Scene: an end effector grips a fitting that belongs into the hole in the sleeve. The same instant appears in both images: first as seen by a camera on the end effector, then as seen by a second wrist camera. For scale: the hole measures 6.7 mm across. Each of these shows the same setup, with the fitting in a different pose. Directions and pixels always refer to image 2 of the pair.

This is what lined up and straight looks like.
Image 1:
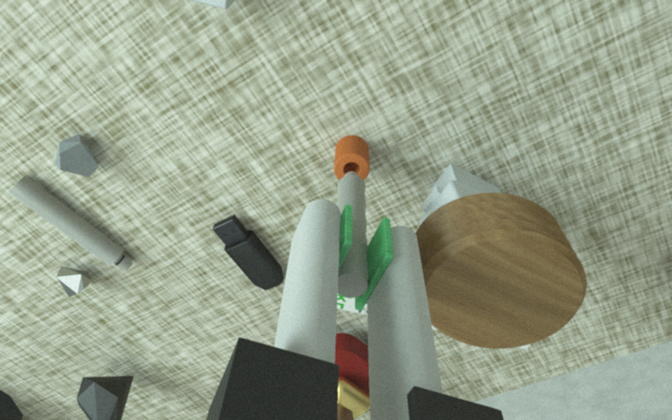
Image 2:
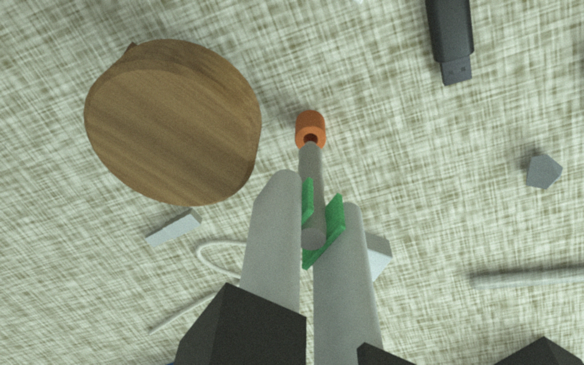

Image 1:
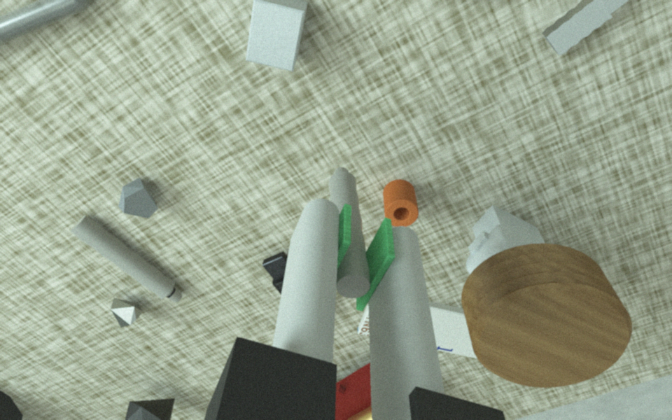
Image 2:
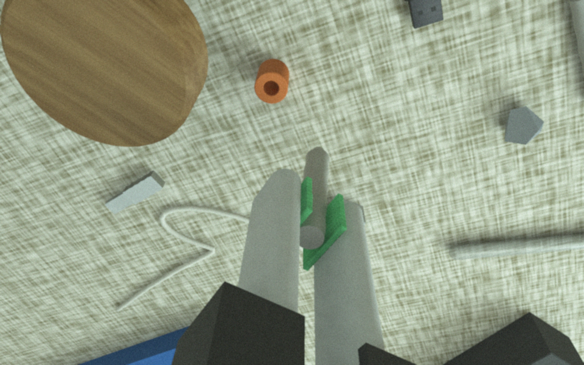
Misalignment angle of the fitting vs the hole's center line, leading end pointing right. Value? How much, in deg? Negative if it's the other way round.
4
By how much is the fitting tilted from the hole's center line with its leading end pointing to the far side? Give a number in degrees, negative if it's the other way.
3
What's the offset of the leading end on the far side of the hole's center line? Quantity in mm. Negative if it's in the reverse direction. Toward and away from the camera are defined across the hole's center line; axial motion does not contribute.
26.7
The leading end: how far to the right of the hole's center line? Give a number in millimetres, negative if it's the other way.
22.4
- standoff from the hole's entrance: 5.1 mm

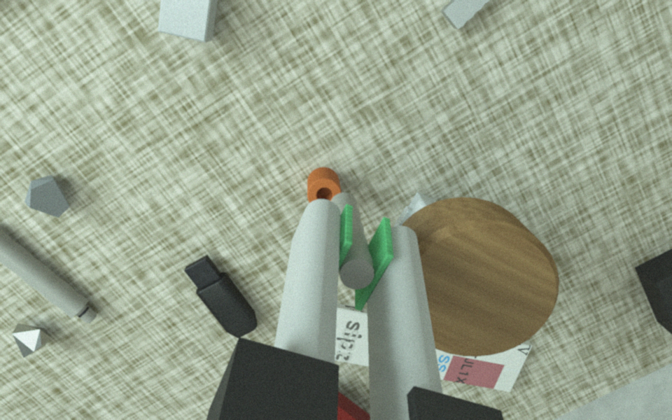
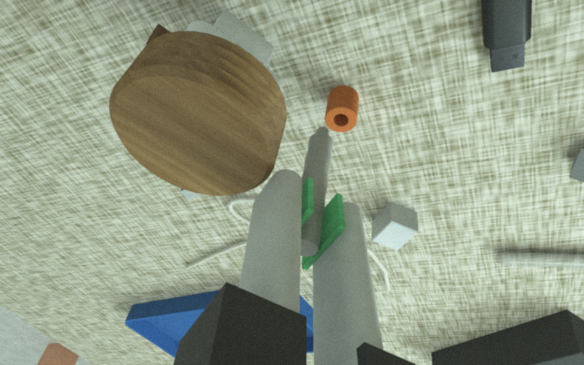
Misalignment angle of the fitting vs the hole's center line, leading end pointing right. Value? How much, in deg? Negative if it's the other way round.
0
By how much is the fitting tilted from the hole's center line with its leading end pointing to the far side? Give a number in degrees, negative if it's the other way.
0
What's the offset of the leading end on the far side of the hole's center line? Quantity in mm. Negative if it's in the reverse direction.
0.7
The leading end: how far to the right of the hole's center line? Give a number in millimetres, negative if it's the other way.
-7.0
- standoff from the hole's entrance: 8.1 mm

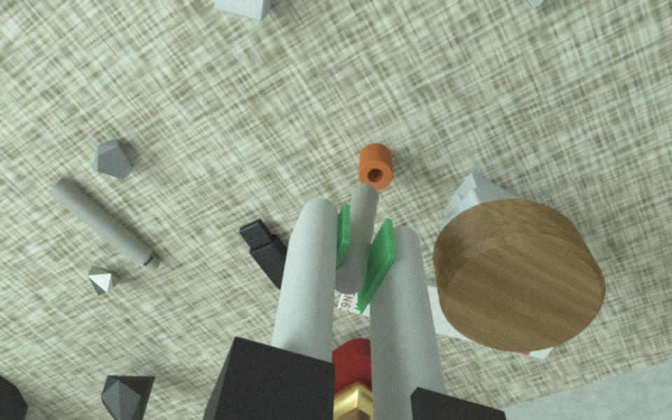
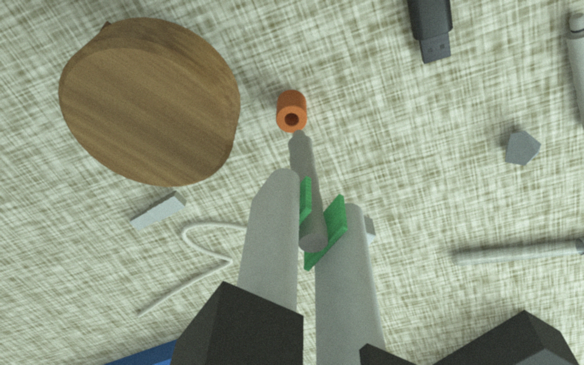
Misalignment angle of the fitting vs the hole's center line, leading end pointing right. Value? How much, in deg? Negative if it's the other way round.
-4
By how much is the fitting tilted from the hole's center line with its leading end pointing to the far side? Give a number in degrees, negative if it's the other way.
-5
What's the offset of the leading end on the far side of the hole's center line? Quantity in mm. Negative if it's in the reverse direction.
1.0
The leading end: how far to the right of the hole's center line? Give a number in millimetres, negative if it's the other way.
3.3
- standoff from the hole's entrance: 11.2 mm
